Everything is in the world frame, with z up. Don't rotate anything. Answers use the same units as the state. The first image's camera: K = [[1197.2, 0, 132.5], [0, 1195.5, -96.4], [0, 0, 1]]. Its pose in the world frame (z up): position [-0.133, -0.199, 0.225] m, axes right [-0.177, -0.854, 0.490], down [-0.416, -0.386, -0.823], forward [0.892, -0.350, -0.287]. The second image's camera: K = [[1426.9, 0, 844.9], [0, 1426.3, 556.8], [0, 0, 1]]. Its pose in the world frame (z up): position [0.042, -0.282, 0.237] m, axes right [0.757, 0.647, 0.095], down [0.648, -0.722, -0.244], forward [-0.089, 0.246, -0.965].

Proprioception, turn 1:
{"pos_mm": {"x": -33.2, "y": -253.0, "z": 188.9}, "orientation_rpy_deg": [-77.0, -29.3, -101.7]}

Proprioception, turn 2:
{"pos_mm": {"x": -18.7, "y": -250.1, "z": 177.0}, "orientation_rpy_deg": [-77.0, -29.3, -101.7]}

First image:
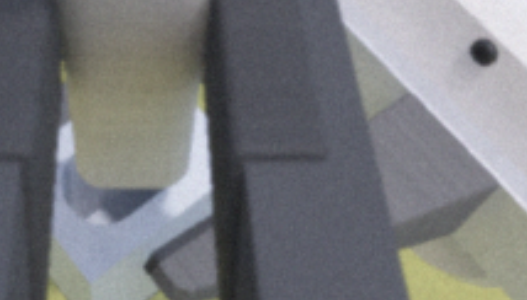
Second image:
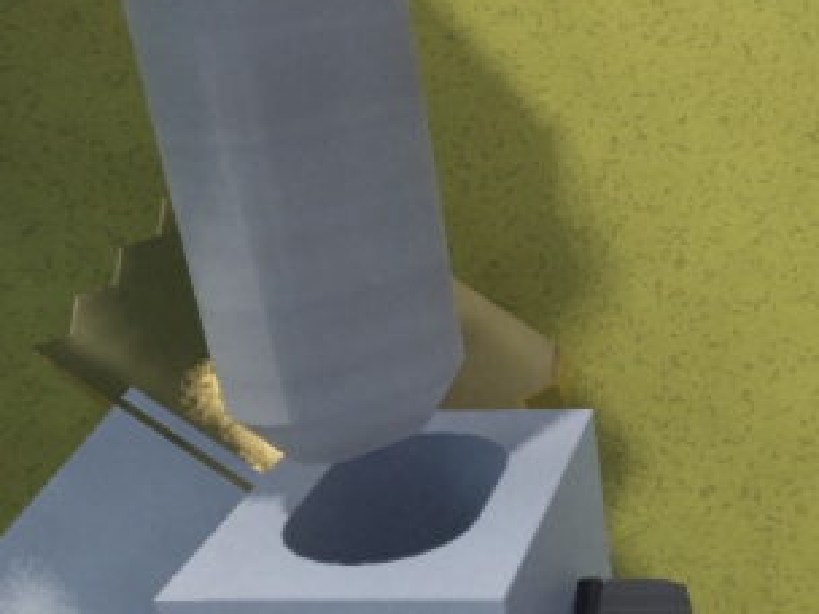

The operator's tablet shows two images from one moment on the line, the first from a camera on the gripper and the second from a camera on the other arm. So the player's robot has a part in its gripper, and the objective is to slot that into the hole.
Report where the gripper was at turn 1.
{"x": -33.2, "y": -253.0, "z": 188.9}

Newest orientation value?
[-77.0, -29.3, -101.7]
